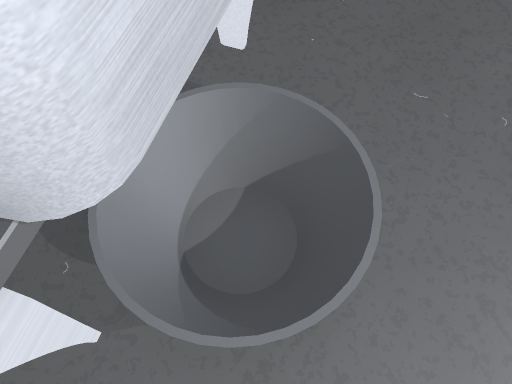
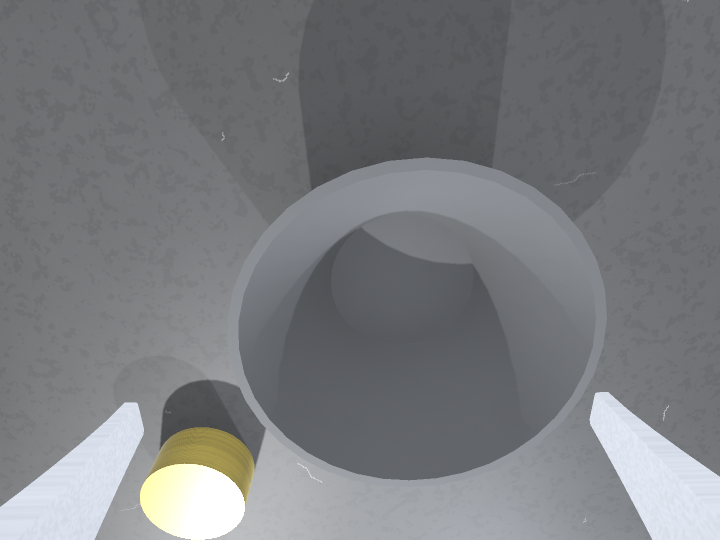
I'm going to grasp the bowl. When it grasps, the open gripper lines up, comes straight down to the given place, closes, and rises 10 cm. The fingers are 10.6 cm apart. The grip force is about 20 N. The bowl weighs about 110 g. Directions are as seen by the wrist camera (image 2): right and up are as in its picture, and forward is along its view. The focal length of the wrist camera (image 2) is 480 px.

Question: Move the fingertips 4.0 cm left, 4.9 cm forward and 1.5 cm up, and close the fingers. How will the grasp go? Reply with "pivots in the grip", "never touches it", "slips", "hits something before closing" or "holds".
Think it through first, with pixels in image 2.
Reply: Open fingertips: [89, 327] and [403, 320]
Their height above the table: 5.0 cm
Way in: clear.
The fingers overlap it by 0.6 cm from their tips.
Width at the pads: 0.6 cm
Once gripped, the pads press on it about 15° from head-on.
Weight: about 110 g
Center of mass: [407, 305], 5.9 cm horizontally from the middle of where it's gripped
That's more twist than the pads can resist.
Answer: pivots in the grip
